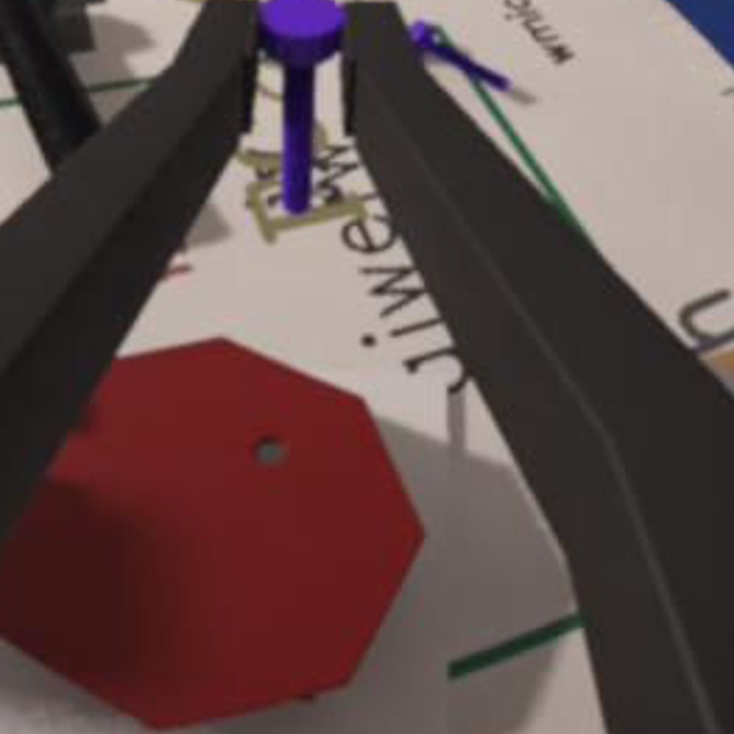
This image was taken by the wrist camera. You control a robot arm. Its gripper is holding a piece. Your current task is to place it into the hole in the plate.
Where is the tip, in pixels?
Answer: [296, 205]

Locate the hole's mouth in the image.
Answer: [270, 450]

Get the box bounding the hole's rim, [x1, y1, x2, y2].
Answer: [256, 437, 285, 462]

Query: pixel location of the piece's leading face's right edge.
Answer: [311, 205]

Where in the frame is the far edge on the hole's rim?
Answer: [271, 437]

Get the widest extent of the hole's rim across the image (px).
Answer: 29 px

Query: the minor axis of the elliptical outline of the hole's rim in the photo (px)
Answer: 25 px

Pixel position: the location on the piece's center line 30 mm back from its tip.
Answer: [299, 55]

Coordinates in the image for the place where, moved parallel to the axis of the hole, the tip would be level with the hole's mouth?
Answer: [290, 393]

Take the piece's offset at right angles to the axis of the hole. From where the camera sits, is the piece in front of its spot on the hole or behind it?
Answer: behind

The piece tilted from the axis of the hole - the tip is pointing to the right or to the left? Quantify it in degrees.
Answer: right, 0.2°

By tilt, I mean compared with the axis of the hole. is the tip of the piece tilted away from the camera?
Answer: no

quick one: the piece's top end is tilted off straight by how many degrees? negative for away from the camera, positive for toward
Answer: -3.1°

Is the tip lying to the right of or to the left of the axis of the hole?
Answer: right

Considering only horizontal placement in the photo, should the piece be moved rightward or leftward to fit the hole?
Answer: It should be moved leftward.
